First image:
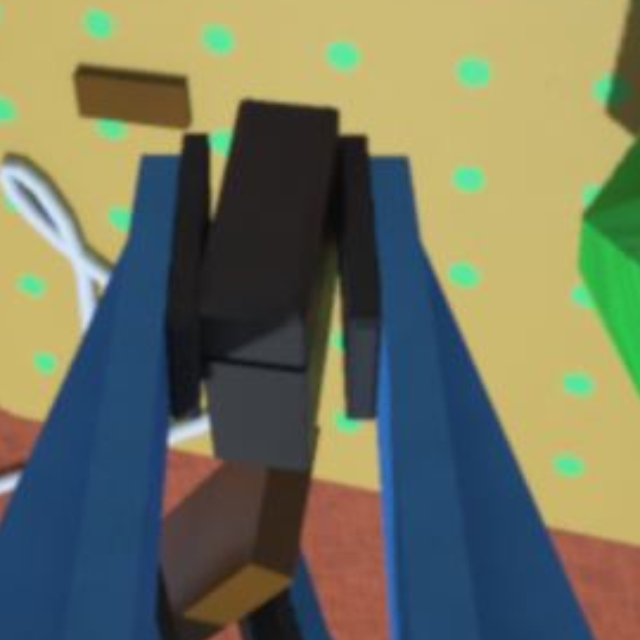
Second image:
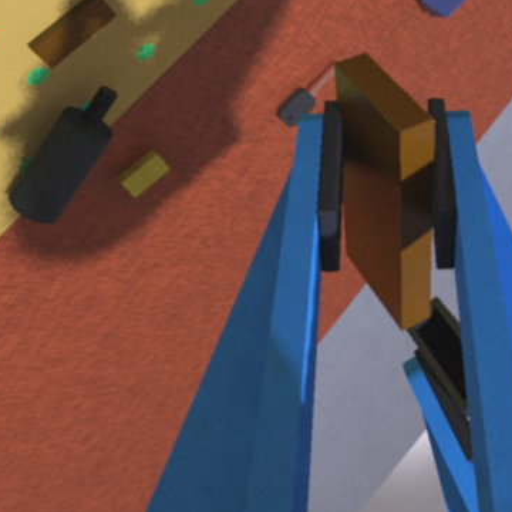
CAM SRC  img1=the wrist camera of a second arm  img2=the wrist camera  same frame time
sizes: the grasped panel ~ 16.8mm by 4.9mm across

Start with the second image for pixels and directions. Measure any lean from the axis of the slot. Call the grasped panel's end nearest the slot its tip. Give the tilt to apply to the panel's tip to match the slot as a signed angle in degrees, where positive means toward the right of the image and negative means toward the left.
+22°
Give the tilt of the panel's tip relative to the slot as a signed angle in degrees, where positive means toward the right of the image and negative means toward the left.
-22°
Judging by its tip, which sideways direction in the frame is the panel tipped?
Left
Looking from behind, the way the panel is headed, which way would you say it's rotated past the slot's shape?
Counterclockwise.
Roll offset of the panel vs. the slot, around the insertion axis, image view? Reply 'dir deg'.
ccw 2
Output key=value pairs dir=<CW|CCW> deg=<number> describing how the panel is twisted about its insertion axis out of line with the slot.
dir=CCW deg=2
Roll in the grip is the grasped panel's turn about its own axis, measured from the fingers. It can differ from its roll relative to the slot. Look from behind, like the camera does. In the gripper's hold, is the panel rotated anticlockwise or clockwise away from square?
It's rotated anticlockwise by 30 degrees.
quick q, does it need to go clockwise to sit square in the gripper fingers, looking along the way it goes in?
yes
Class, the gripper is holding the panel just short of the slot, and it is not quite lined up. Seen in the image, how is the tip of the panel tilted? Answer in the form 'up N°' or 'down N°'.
down 13°
